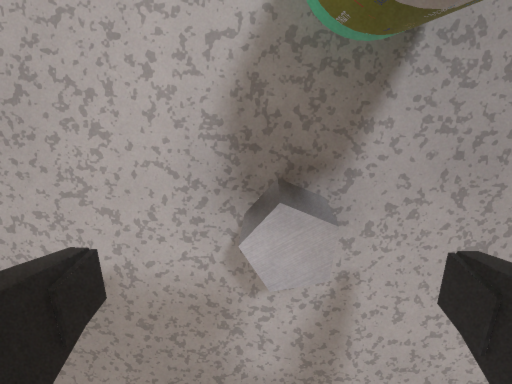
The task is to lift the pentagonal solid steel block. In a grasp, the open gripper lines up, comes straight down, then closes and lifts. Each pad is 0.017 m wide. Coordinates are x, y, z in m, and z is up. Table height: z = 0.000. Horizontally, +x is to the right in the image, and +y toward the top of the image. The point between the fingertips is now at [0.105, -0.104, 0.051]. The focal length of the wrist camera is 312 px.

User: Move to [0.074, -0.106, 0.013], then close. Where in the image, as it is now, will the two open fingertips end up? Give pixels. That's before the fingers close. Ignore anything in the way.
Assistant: [74, 224] and [312, 226]

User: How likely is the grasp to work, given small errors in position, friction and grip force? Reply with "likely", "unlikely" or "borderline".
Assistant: unlikely
